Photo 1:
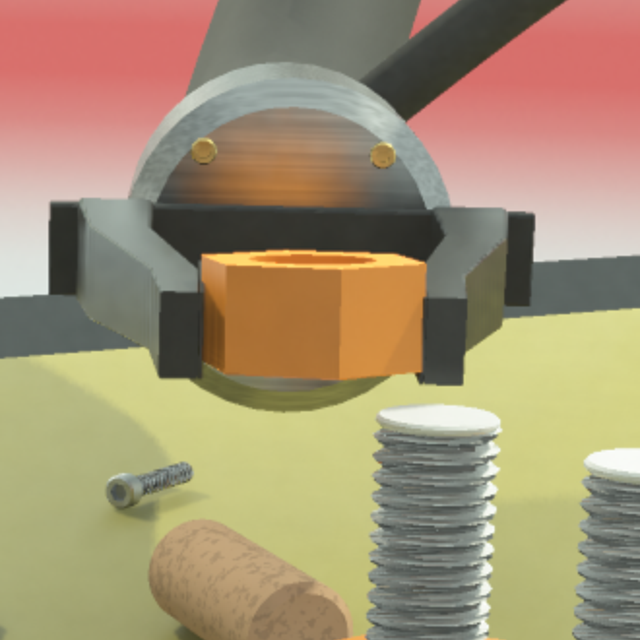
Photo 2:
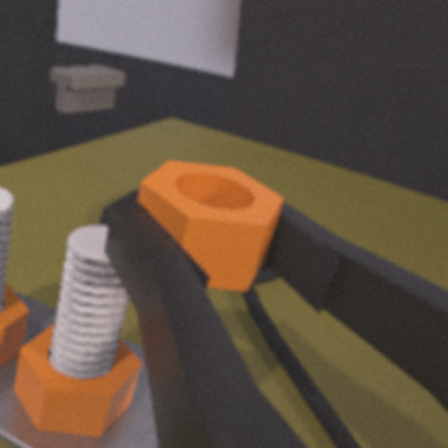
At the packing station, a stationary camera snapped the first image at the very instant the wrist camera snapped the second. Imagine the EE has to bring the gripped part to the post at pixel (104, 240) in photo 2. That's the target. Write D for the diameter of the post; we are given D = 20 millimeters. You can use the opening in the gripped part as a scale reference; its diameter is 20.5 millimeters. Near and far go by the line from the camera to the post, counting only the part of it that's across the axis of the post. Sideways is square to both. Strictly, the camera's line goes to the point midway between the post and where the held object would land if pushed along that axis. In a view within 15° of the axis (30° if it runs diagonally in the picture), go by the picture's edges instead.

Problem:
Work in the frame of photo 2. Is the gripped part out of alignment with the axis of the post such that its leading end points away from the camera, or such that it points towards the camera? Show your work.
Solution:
Leading end at x=198, y=252
10 mm back along its center line: x=208, y=216
If it were straight, that would be at x=206, y=215
The difference has a component of 0.7 px towards the camera
At about 1.61 px/mm, that's 0.7 / 1.61 = 0.4 mm
Its tail end leans asin(0.4 / 10) = 2° that way, so its leading end points away from the camera
=> away
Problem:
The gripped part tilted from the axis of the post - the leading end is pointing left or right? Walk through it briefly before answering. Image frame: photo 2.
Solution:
Leading end at x=198, y=252
10 mm back along its center line: x=208, y=216
If it were straight, that would be at x=206, y=215
The difference has a component of 1.5 px right
At about 3.94 px/mm, that's 1.5 / 3.94 = 0.4 mm
Its tail end leans asin(0.4 / 10) = 2° that way, so its leading end points left
=> left
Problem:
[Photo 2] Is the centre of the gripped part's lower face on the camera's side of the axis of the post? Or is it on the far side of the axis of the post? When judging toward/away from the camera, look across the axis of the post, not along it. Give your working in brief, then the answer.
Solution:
Photo 2: leading end at x=198, y=252, post at x=104, y=240
Photo 1: leading end at x=310, y=366, post at x=438, y=415
Let g be the gap along the axis, d the offset away from photo 2's camera, and s the offset to the right in photo 2
s ≈ 25.1 mm
In photo 2 it looks 0.3 mm out along the axis: 0.9 g + 0.44 d - 0.04 s = 0.3
In photo 1 it looks 6.8 mm out along the axis: 0.98 g - 0.17 d + 0.07 s = 6.8
Solving: g = 4.2 mm, d = -5.6 mm
=> camera's side
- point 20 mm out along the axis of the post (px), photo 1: x=444, y=285
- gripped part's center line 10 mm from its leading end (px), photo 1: x=311, y=303
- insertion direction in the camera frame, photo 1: [-0.02, 0.96, 0.28]
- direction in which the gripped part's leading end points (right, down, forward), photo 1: [-0.01, 0.97, 0.23]
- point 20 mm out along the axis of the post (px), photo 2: x=115, y=169
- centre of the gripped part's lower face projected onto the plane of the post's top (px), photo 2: x=195, y=266
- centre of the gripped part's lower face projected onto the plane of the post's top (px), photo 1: x=309, y=392
